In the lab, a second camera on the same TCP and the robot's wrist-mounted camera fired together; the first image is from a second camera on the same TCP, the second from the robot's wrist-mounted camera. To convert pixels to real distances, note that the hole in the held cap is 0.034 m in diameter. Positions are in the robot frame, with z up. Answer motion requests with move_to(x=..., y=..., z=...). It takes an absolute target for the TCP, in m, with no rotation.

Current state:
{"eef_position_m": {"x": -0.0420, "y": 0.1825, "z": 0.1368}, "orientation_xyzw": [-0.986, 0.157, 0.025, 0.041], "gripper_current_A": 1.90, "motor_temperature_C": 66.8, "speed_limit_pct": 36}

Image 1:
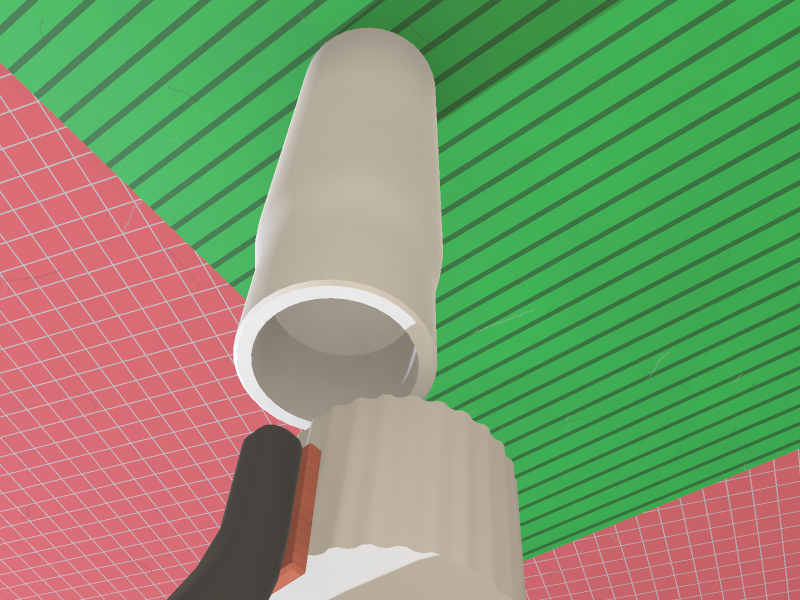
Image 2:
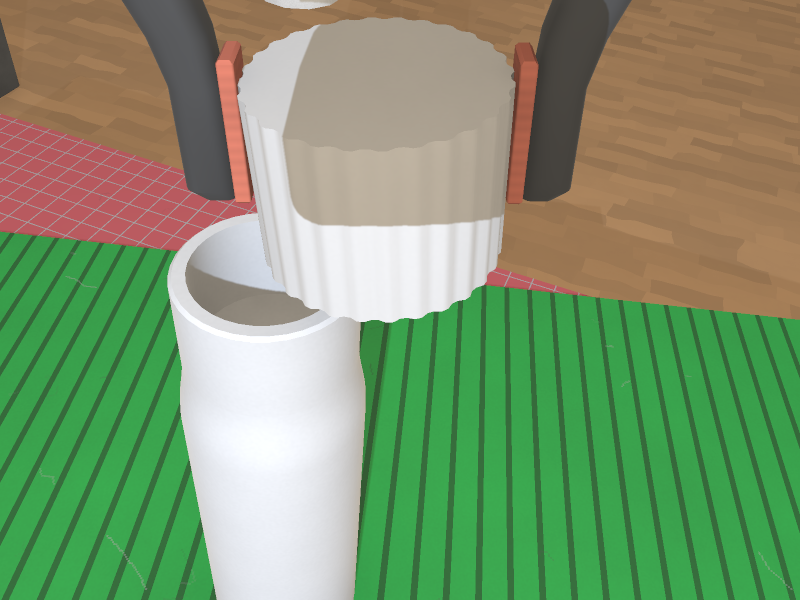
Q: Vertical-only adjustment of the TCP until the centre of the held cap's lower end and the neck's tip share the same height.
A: move_to(x=-0.0420, y=0.1825, z=0.1264)
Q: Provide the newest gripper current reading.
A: 1.90 A
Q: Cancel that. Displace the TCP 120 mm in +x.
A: move_to(x=0.0780, y=0.1825, z=0.1368)
